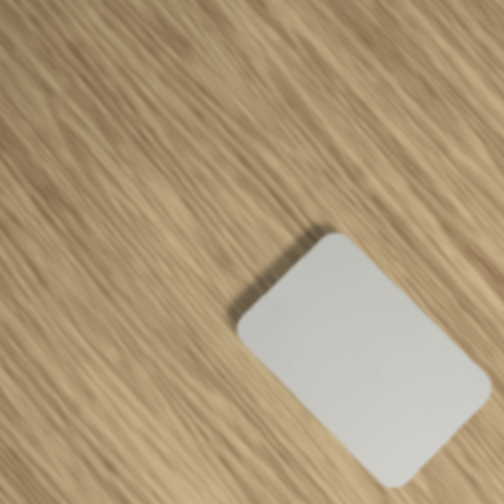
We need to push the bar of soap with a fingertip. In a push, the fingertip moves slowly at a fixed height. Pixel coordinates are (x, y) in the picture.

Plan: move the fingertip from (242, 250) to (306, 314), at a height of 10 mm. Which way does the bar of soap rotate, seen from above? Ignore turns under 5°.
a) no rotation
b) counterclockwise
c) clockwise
a
